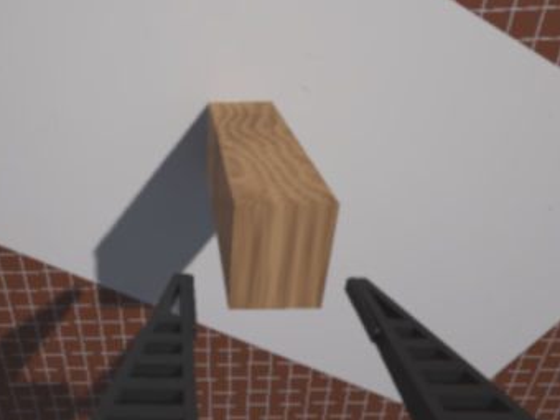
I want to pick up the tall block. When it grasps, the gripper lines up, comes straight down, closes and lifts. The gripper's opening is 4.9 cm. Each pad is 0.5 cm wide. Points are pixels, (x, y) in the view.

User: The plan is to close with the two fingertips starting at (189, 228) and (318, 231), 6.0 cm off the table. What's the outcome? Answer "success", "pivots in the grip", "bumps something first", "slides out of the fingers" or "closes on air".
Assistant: success
